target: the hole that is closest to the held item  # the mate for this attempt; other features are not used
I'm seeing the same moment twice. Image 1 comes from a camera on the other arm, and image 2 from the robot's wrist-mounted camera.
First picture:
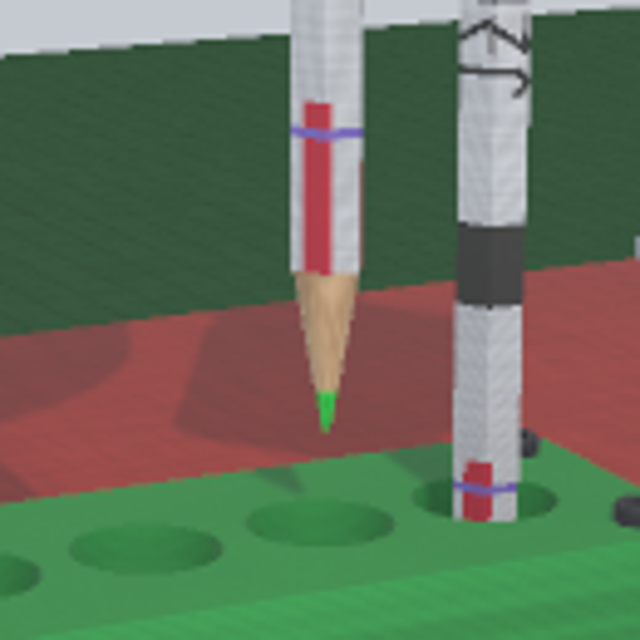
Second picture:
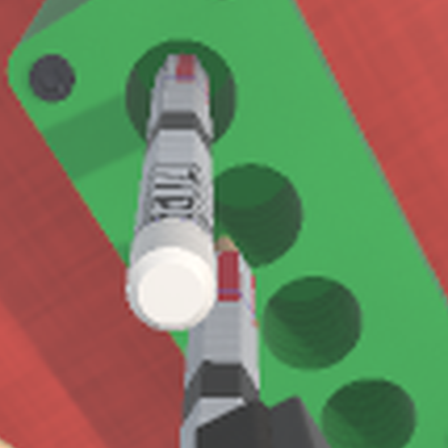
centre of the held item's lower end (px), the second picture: (224, 234)
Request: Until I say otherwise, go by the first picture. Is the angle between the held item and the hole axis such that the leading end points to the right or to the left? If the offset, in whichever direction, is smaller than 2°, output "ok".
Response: ok
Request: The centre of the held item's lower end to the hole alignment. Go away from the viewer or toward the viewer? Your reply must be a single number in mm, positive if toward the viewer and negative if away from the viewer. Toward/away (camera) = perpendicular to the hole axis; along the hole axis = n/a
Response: 3.7
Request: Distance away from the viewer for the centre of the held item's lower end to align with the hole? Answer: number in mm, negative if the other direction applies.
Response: -3.7
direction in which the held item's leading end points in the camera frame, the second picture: [0.01, -0.52, 0.85]
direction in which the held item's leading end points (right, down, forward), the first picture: [-0.03, 0.90, 0.44]
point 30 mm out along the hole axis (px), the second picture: (258, 299)
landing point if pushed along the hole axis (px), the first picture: (326, 511)
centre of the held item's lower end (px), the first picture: (326, 428)
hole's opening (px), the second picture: (249, 217)
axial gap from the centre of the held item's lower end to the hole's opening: 8.4 mm
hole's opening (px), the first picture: (320, 523)
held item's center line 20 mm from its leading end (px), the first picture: (326, 222)
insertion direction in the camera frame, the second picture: [-0.01, -0.52, 0.85]
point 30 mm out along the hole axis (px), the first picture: (319, 215)
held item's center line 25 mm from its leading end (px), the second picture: (223, 306)
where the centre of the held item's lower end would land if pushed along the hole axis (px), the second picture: (223, 214)
